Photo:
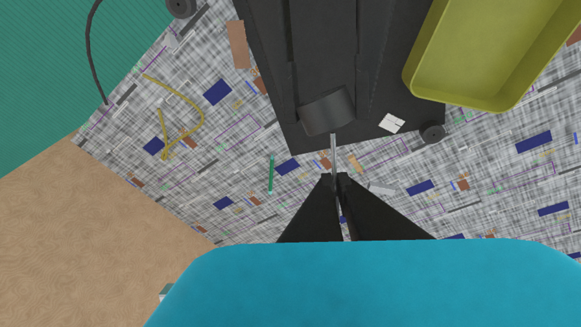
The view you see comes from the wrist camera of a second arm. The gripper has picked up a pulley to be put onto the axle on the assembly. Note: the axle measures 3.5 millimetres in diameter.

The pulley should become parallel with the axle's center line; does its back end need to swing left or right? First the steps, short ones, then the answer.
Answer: Leading end at (331, 124)
10 mm back along its center line: (325, 110)
If it were straight, that would be at (330, 109)
The difference has a component of 5.1 px left
At about 1.59 px/mm, that's 5.1 / 1.59 = 3.2 mm
Its back end leans asin(3.2 / 10) = 19° that way, so its leading end points right
Final answer: right
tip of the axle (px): (332, 132)
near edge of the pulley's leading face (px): (331, 131)
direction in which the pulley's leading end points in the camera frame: [0.41, 0.87, 0.27]
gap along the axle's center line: 5.4 mm
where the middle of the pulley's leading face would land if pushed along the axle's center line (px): (332, 133)
